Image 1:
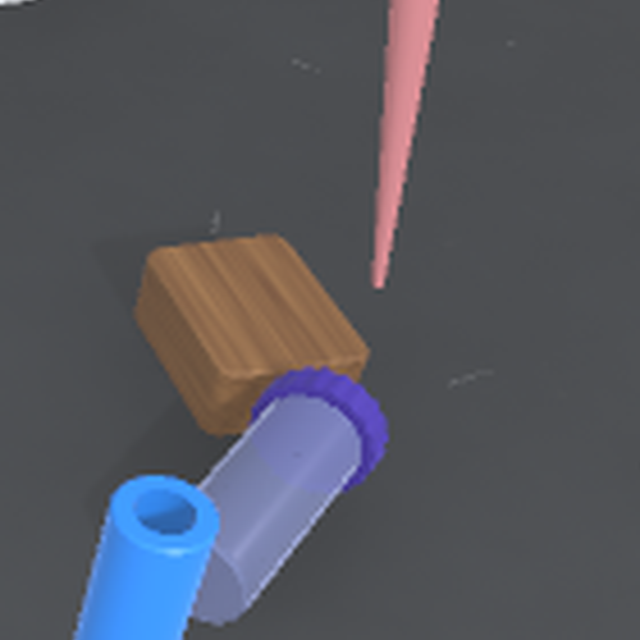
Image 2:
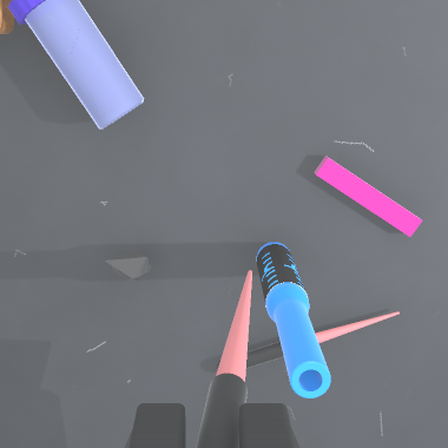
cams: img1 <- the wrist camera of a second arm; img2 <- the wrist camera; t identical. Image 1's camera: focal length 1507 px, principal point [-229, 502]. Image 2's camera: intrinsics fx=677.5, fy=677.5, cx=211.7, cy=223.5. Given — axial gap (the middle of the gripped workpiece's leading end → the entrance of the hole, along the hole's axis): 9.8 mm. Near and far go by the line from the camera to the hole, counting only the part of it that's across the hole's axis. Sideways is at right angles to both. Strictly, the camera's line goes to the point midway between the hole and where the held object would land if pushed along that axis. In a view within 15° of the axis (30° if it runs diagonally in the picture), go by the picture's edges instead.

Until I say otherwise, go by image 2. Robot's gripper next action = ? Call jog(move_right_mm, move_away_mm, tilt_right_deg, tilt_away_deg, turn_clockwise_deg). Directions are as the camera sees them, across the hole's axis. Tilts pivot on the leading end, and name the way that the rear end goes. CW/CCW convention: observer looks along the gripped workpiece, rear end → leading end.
jog(9.2, 41.4, 9, -6, 0)
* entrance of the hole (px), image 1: [165, 511]
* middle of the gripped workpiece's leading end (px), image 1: [377, 284]
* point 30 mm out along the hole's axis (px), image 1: [227, 306]
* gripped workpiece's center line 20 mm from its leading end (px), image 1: [396, 139]
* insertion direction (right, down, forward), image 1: [-0.02, 0.69, 0.72]
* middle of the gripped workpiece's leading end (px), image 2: [250, 272]
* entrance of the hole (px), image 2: [310, 380]
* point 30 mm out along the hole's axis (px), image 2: [326, 434]
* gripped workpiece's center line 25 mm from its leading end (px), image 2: [241, 317]
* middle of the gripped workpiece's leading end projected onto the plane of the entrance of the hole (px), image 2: [248, 261]
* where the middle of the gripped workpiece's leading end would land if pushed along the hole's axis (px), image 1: [354, 344]
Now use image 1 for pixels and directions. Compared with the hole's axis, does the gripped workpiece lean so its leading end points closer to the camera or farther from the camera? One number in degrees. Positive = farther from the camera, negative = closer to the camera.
0
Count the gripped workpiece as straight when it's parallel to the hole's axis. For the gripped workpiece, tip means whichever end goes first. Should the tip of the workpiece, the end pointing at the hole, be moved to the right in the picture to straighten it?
No
